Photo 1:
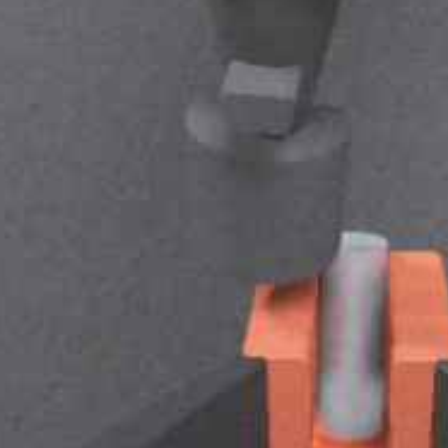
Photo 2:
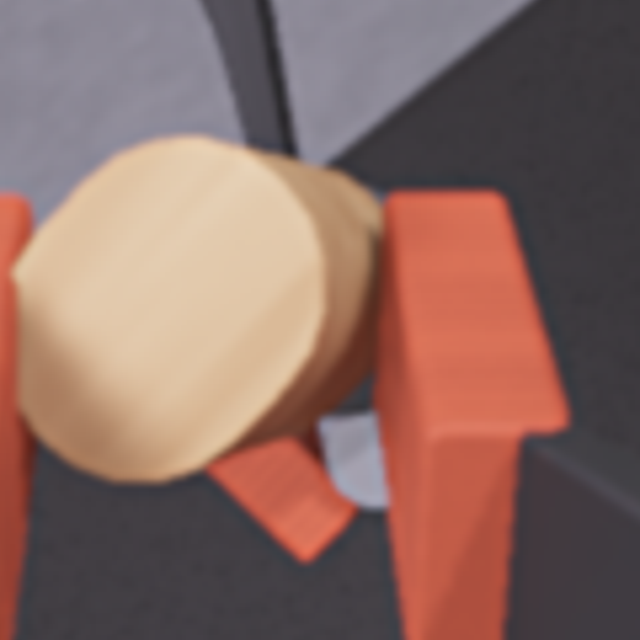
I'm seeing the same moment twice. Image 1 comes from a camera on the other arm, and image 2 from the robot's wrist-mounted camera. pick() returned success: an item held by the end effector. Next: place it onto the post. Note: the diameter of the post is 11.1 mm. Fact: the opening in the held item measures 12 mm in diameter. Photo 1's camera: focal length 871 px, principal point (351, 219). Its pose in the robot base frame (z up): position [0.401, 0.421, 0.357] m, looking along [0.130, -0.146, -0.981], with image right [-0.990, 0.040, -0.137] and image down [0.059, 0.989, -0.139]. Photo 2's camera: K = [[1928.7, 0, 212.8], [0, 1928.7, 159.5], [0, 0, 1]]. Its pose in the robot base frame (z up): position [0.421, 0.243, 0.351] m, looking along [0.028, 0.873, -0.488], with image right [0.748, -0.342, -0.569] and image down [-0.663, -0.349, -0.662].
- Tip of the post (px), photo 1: (352, 242)
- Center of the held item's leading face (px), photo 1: (266, 238)
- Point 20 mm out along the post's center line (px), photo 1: (354, 117)
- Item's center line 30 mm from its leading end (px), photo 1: (271, 45)
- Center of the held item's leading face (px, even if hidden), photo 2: (377, 298)
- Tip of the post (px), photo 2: (379, 456)
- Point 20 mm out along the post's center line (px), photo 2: (397, 513)
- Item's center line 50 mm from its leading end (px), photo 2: (245, 305)
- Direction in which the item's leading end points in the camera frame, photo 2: [0.29, 0.06, 0.96]
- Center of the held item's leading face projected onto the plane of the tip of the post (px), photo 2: (374, 290)
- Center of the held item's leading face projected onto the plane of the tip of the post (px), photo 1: (266, 266)

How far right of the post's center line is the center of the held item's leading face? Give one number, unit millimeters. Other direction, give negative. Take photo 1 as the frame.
-13.2

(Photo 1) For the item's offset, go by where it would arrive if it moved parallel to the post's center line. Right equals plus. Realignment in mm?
13.2 mm

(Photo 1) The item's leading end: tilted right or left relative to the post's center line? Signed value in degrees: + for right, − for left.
-3

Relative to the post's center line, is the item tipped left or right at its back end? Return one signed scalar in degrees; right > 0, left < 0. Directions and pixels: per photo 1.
+3

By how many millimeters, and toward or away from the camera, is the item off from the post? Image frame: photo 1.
12.0 mm toward the camera.

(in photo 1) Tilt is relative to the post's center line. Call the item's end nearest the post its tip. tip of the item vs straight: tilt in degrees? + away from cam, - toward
+20°

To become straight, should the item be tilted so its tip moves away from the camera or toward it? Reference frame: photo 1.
It should be tilted so its tip moves toward the camera.
